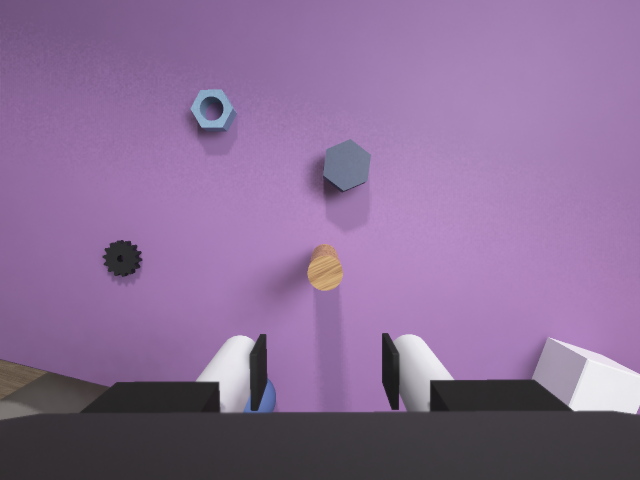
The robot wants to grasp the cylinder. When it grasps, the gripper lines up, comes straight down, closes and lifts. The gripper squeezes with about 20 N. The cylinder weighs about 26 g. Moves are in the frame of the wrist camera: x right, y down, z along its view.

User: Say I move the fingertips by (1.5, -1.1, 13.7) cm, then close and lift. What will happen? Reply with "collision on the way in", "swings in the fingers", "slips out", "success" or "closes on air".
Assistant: collision on the way in
